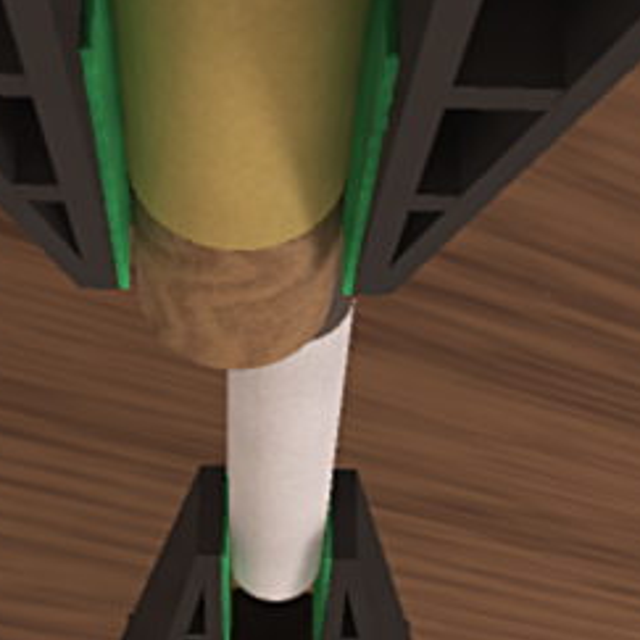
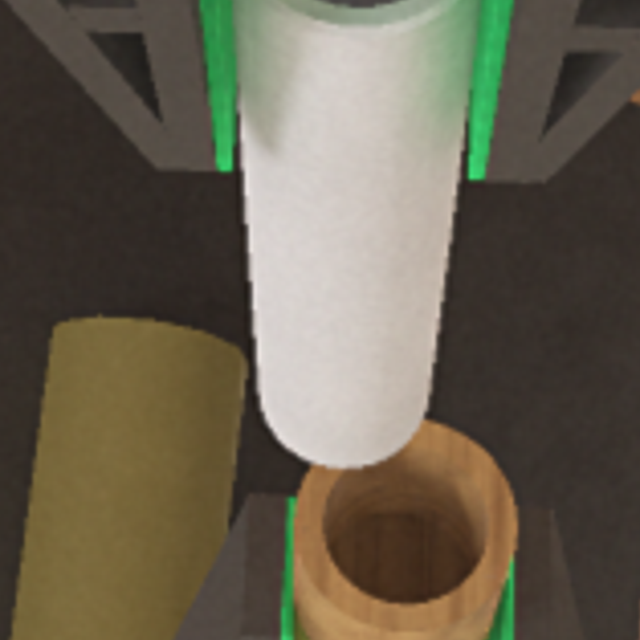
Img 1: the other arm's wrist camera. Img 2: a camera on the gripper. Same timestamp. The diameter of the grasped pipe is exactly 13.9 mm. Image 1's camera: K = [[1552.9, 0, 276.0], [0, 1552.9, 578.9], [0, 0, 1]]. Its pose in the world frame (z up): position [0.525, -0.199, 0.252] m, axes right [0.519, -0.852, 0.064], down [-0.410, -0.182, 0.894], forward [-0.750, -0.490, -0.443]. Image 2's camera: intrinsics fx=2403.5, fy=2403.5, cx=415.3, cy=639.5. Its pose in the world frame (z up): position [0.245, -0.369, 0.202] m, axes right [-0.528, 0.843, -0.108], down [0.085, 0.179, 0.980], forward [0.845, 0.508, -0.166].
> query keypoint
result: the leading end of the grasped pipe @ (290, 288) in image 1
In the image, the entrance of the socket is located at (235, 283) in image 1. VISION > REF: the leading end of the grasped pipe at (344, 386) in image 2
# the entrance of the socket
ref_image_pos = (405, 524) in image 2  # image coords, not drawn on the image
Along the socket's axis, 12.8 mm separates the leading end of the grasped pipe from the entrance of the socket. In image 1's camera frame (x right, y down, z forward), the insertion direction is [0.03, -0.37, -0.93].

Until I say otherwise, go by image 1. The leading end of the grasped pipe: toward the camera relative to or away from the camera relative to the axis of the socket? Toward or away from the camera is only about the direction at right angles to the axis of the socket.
Away
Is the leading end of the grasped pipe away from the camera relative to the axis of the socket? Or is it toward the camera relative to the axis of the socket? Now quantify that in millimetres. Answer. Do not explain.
Away, 8 mm
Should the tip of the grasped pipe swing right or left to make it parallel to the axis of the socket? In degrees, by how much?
Right, 1°
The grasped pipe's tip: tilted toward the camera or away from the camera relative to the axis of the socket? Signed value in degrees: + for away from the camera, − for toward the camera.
1
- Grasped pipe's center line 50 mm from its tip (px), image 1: (279, 489)
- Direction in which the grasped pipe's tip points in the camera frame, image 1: [0.02, -0.38, -0.92]
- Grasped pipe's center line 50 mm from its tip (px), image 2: (352, 117)
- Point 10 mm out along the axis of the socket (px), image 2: (411, 488)
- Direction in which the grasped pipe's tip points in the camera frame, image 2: [-0.04, 0.23, 0.97]
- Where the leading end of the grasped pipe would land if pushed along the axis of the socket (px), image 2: (341, 438)
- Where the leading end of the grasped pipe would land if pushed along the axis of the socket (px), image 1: (296, 220)
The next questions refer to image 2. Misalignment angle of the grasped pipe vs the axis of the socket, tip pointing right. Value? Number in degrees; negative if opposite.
1
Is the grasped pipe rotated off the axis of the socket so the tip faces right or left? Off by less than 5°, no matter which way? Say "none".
none
